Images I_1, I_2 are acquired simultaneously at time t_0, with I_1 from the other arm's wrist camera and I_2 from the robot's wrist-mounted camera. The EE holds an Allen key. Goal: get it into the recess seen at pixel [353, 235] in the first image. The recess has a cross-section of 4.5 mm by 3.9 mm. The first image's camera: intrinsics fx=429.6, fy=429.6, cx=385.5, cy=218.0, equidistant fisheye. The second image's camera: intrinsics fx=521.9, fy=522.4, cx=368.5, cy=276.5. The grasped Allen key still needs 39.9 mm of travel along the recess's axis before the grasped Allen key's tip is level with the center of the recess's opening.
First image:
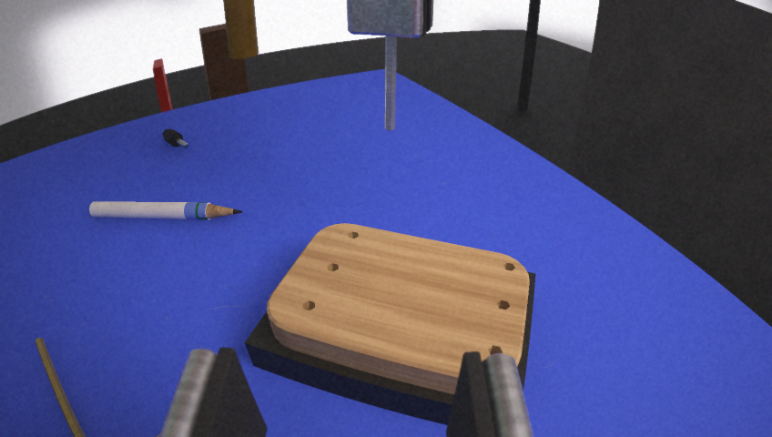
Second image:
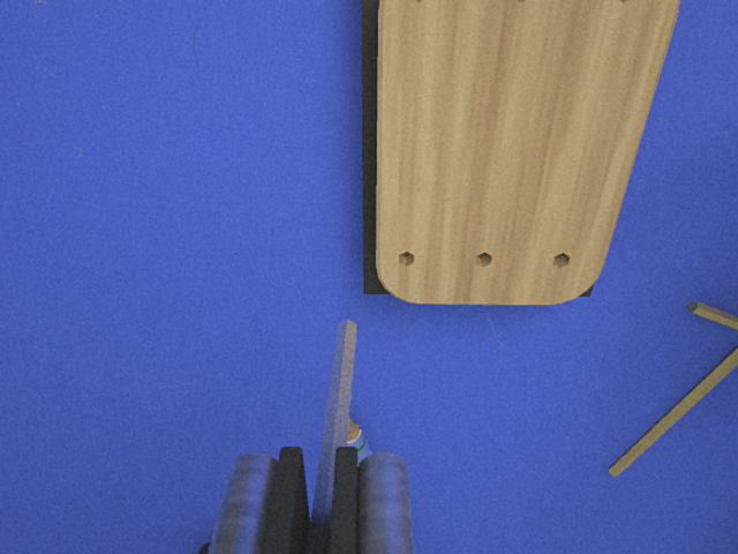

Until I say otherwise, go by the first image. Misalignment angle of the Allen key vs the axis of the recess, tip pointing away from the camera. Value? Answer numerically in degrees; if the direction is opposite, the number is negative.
-1

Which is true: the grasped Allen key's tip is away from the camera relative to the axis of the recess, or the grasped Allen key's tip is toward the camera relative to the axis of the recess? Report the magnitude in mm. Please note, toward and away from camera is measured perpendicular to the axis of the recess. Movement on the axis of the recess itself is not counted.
Away, 8 mm

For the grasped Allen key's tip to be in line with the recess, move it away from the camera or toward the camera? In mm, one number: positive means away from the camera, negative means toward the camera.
-8
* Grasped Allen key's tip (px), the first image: [389, 129]
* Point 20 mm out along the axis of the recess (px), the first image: [350, 190]
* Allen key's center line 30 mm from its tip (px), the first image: [391, 44]
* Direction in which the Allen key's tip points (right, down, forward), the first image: [-0.01, 0.82, 0.57]
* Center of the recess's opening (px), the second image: [406, 259]
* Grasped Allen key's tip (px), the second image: [347, 327]
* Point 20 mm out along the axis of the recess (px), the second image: [410, 307]
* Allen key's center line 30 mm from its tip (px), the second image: [330, 474]
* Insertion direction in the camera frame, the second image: [0.02, -0.56, 0.83]
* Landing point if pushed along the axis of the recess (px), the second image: [356, 221]
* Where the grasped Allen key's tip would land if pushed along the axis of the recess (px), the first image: [389, 221]

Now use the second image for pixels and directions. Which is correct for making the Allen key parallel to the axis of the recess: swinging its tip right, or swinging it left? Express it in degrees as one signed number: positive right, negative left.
-1
